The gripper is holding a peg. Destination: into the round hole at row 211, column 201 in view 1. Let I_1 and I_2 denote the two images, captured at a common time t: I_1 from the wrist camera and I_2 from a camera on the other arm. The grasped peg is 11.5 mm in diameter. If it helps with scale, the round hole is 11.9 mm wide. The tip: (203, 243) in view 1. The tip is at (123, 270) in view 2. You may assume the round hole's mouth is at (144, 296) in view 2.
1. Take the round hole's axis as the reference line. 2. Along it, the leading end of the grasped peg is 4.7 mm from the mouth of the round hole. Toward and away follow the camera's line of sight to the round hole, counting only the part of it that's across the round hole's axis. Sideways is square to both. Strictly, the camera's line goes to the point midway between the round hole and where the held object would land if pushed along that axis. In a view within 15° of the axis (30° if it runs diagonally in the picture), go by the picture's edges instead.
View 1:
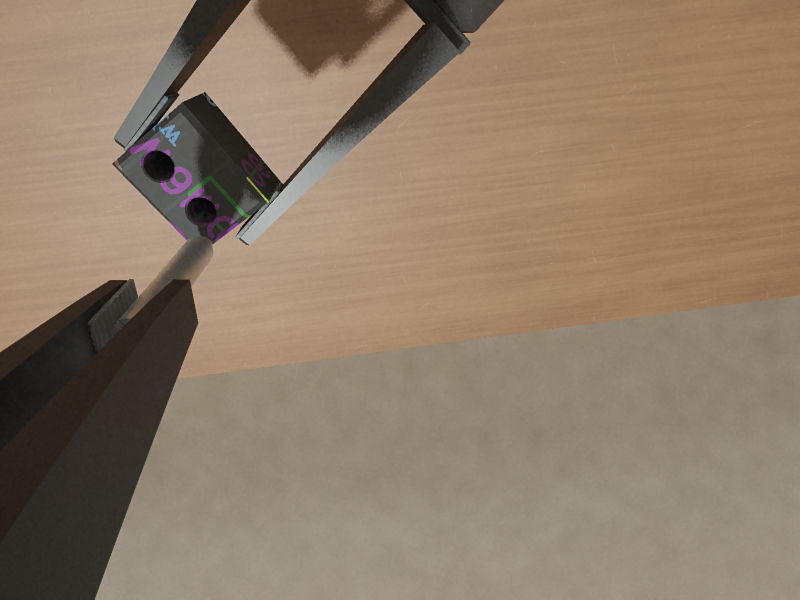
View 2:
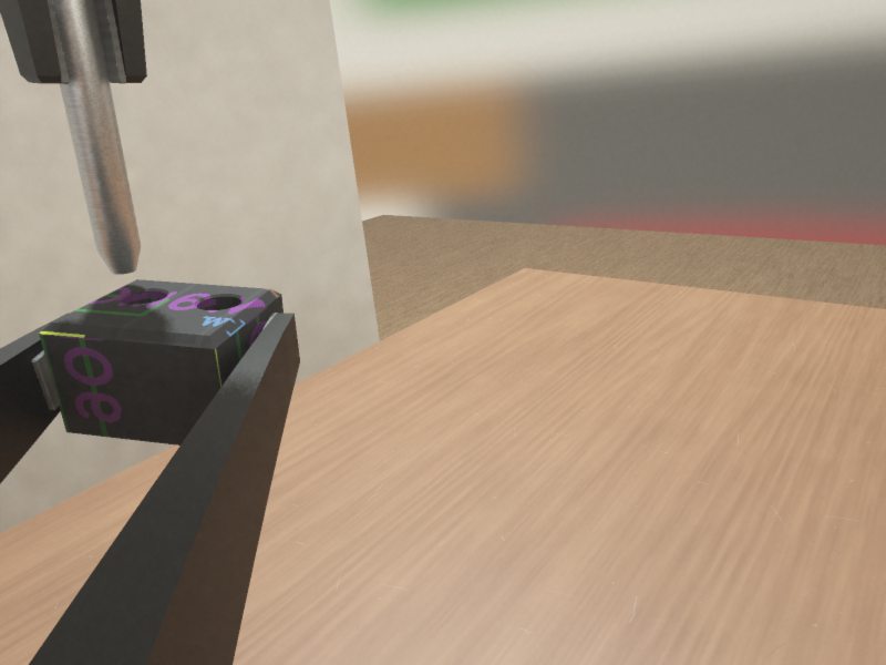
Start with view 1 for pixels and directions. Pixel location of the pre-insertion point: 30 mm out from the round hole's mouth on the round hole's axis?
(176, 239)
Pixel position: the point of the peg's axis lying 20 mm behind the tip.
(188, 264)
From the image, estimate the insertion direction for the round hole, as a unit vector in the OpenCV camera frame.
[-0.02, -0.47, 0.88]
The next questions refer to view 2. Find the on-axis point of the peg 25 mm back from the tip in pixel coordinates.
(105, 184)
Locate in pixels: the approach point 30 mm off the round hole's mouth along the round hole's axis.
(122, 188)
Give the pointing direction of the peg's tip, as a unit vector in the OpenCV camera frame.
[-0.01, 0.92, 0.40]
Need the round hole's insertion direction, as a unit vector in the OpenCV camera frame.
[-0.01, 0.92, 0.40]
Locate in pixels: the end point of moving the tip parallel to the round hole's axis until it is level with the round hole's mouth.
(127, 286)
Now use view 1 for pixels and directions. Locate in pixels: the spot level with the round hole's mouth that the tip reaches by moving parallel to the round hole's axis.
(207, 239)
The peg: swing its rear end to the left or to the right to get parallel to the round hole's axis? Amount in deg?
0 degrees
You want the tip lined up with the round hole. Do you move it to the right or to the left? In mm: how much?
0.4 mm left
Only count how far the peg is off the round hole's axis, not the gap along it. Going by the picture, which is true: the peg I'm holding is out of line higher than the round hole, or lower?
lower
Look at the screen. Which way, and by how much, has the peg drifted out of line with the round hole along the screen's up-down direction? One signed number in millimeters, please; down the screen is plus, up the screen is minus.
+12.0 mm
